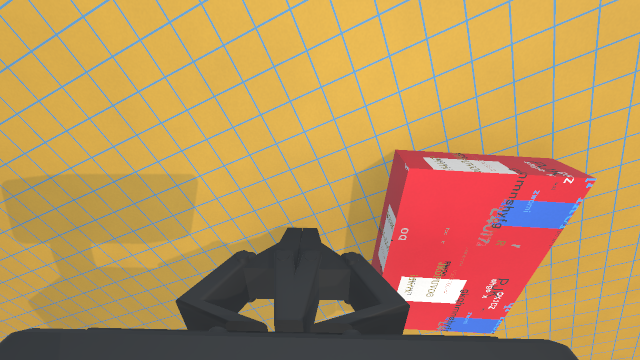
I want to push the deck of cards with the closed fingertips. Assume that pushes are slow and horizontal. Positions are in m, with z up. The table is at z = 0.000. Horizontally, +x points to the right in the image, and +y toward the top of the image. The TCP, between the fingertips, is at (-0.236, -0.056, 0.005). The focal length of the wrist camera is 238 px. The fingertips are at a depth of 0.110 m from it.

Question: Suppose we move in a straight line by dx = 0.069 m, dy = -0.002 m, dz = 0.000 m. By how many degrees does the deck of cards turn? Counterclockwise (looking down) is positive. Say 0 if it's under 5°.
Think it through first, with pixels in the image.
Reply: The push goes from (302, 242) to (452, 248).
In the image, it goes mostly right.
The center of mass is at (450, 252). Projected to the push's height, it's at (446, 247).
The push's line passes through the center of mass.
Pushing right, through the center of mass, slides it with almost no turn.
Answer: 0

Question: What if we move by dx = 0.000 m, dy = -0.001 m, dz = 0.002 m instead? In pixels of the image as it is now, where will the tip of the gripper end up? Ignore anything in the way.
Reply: (302, 246)

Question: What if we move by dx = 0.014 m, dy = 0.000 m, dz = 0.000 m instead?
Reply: (333, 242)
